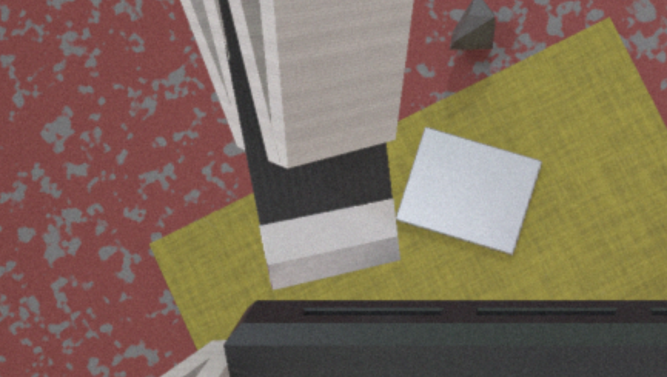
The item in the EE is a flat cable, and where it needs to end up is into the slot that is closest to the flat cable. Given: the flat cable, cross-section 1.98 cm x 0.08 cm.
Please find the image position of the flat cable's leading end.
(337, 273)
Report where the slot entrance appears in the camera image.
(372, 311)
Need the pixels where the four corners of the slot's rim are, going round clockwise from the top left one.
(304, 308), (441, 308), (440, 314), (301, 314)
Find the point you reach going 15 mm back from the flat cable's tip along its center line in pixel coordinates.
(323, 178)
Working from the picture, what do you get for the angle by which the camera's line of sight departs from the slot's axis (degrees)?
63 deg
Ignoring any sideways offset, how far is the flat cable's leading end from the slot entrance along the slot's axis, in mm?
5.3 mm
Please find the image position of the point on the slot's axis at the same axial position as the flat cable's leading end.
(368, 280)
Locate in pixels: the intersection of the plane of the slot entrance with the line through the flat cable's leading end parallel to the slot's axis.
(341, 304)
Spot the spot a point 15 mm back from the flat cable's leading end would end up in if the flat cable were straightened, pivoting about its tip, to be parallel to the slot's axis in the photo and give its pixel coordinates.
(326, 178)
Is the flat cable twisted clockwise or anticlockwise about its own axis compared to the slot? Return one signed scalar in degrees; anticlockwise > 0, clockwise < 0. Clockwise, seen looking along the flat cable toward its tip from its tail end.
29
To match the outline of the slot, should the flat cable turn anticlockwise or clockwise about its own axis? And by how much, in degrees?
clockwise, 29 deg
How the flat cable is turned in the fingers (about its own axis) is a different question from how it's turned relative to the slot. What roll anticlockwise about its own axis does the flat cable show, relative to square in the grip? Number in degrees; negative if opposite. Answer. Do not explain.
-14
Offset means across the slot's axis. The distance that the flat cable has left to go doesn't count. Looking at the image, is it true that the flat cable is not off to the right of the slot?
Yes
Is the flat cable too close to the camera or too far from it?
Too far
